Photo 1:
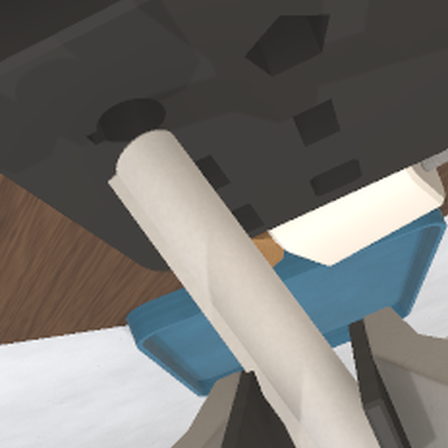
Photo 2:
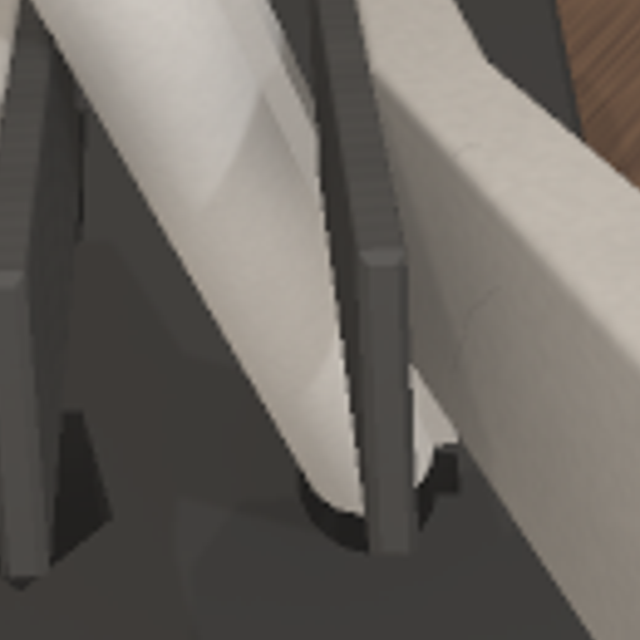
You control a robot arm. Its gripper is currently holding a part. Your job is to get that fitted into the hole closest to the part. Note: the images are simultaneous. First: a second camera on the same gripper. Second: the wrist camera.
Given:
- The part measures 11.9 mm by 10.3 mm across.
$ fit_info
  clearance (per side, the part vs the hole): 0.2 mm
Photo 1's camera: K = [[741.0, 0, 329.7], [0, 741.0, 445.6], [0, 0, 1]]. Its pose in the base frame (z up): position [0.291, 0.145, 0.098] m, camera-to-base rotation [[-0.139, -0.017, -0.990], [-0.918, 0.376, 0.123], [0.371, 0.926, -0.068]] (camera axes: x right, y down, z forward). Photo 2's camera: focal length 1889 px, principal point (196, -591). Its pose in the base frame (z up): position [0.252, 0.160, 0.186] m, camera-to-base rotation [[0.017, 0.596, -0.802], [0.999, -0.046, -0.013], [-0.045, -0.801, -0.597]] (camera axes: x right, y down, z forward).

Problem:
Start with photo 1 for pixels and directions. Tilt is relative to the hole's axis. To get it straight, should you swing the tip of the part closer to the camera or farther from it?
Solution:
closer
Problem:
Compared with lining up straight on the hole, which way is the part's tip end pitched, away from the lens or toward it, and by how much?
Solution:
Away from the lens, 2.4°
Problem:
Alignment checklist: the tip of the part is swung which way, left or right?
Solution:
left
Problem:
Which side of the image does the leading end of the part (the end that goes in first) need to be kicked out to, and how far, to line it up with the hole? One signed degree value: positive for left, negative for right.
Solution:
-14.3°
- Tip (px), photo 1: (144, 153)
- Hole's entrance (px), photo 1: (131, 121)
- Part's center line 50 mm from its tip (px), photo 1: (341, 420)
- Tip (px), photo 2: (368, 442)
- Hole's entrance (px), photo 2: (367, 477)
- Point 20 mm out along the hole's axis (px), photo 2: (369, 344)
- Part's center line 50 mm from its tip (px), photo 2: (164, 53)
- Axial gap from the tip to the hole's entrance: 5 mm
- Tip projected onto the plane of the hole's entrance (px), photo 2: (367, 476)
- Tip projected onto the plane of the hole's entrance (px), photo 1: (131, 121)
